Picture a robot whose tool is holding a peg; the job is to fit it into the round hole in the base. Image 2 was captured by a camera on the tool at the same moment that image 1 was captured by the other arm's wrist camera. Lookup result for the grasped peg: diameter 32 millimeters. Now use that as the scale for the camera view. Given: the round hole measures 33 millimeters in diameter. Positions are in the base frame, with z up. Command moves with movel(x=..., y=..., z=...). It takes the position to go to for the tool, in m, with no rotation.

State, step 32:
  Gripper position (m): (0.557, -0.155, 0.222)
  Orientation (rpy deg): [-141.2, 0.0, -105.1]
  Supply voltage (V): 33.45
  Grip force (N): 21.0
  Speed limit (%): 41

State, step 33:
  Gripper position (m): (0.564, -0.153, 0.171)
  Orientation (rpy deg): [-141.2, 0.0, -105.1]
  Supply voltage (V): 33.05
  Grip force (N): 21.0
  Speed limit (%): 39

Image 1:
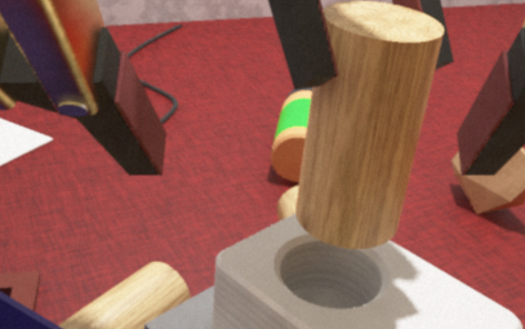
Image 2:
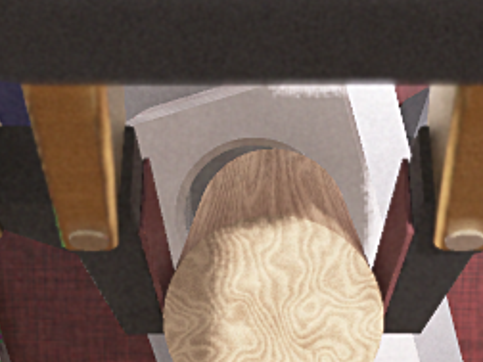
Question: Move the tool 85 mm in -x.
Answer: movel(x=0.479, y=-0.153, z=0.171)
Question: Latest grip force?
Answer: 21.0 N
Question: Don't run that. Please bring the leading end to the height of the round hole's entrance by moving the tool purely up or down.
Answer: movel(x=0.564, y=-0.153, z=0.154)
